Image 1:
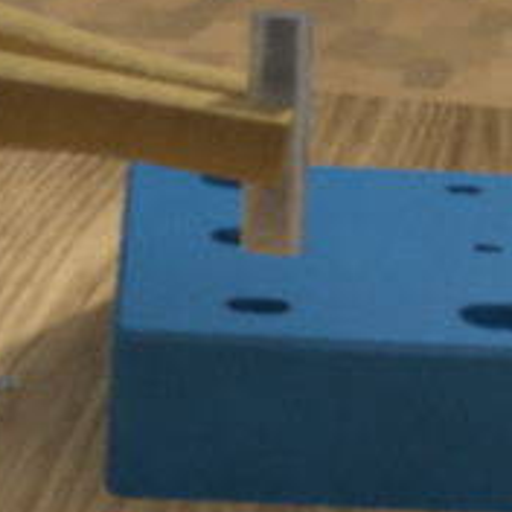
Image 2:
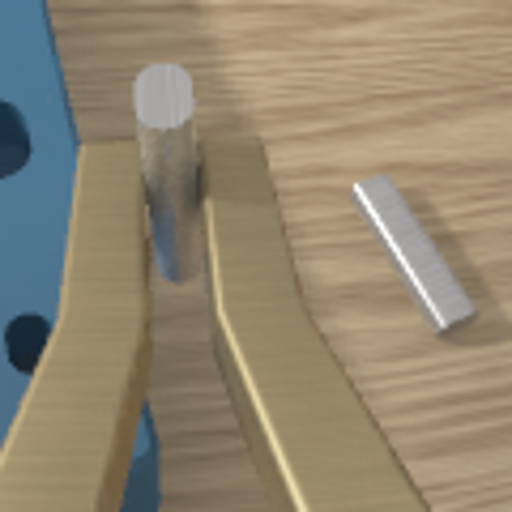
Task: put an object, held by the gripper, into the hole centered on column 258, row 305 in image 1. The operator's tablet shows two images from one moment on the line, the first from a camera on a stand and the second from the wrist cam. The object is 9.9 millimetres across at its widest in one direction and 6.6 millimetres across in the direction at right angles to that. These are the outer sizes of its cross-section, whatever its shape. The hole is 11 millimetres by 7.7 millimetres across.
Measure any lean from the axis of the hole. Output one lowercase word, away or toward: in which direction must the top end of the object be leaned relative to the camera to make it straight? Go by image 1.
toward
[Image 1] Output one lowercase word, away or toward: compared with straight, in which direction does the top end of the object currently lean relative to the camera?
away
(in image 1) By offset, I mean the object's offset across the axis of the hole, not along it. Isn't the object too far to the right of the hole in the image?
Yes
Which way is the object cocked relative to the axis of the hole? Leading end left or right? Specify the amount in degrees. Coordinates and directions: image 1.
1 degree right
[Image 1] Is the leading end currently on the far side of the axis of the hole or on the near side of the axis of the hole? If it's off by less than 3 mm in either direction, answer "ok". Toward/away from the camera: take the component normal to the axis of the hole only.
near side
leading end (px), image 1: (272, 249)
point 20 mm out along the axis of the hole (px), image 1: (265, 189)
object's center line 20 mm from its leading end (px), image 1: (278, 120)
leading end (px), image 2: (179, 253)
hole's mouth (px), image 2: (30, 343)
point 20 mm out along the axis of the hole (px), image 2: (13, 279)
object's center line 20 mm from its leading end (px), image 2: (171, 174)
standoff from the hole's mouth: 17.5 mm
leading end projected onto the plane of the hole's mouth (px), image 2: (178, 310)
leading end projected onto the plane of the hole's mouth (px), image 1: (266, 357)
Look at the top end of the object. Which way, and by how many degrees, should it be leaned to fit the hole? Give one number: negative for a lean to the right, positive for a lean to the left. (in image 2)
-3°
